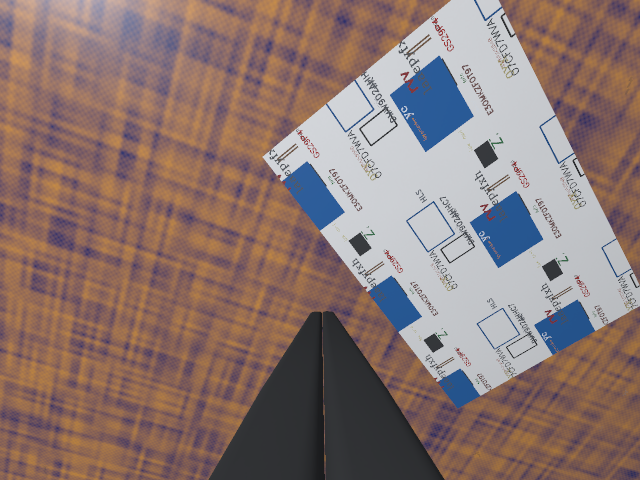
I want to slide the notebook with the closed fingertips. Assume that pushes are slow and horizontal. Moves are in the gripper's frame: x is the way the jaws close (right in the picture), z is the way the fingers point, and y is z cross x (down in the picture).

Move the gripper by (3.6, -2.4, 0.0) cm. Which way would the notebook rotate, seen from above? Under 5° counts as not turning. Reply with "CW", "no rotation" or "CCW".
no rotation

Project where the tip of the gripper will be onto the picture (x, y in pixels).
(402, 265)

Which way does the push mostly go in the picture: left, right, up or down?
right

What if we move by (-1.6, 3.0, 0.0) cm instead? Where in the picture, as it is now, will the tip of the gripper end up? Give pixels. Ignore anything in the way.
(291, 371)
